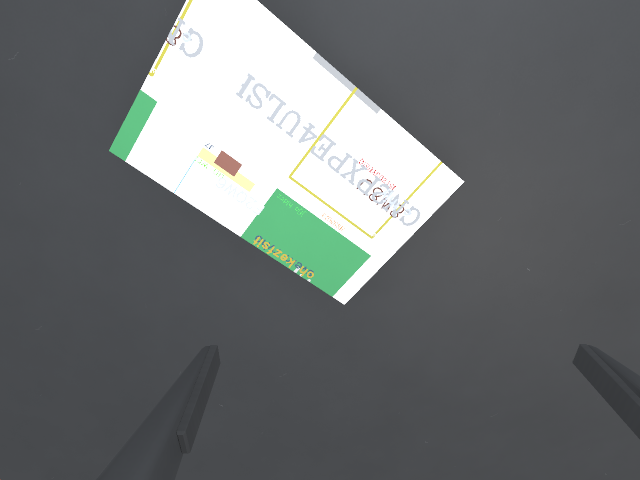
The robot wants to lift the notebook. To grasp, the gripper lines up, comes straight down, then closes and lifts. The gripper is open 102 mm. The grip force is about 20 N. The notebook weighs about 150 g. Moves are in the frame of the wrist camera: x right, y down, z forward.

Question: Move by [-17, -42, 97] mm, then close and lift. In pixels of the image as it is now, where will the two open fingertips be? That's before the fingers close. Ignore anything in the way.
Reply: [239, 223] and [420, 223]

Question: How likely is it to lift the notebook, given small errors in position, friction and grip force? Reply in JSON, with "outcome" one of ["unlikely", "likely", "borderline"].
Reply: {"outcome": "unlikely"}
